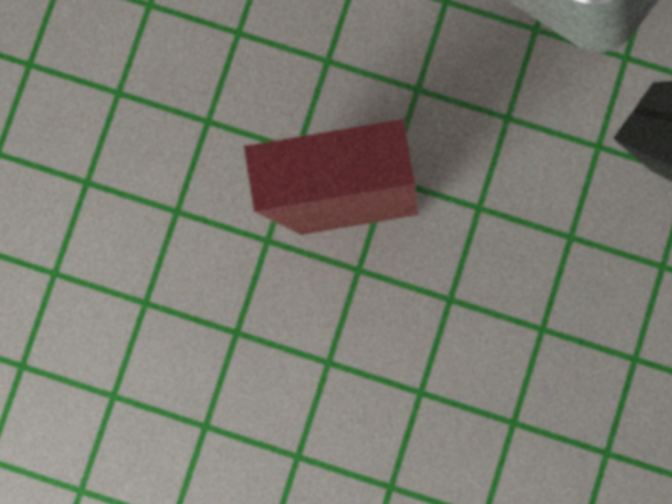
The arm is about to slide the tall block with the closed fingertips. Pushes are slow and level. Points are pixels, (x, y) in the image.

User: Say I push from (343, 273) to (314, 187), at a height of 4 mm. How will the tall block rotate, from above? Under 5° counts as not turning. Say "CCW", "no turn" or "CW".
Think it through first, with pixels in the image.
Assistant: In the image, it goes mostly up.
The center of mass is at (344, 185). Projected to the push's height, it's at (354, 200).
The push's line passes left of the center of mass.
Pushing up, left of the center of mass, turns it clockwise.
Answer: CW
